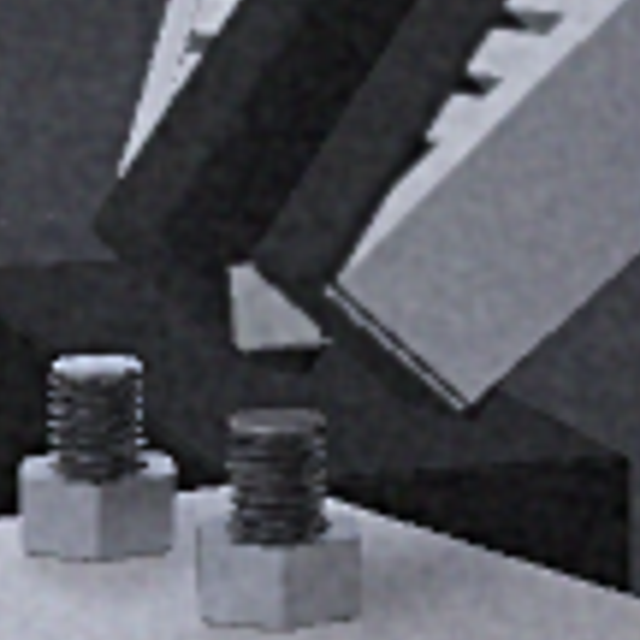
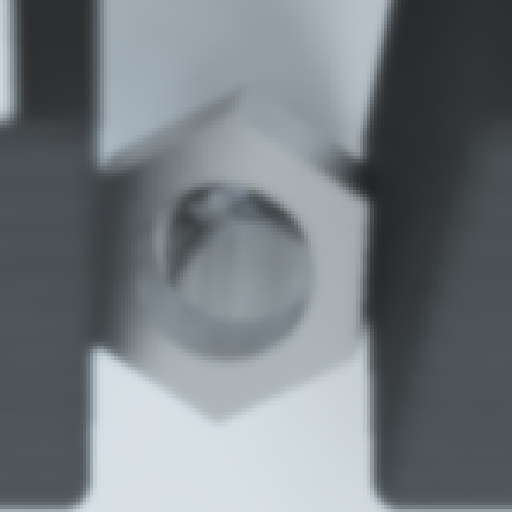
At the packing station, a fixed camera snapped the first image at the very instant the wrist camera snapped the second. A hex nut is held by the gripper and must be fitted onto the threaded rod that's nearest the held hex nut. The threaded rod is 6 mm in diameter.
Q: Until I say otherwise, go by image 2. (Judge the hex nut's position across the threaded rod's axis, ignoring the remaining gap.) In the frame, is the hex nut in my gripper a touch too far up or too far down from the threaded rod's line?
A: up
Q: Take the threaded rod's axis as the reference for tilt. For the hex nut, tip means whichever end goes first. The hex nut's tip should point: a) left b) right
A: a
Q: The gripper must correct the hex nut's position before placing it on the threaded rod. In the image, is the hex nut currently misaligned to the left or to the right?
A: To the left
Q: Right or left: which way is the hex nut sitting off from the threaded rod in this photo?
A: left
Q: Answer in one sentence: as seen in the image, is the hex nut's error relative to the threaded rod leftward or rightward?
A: Its error is leftward.
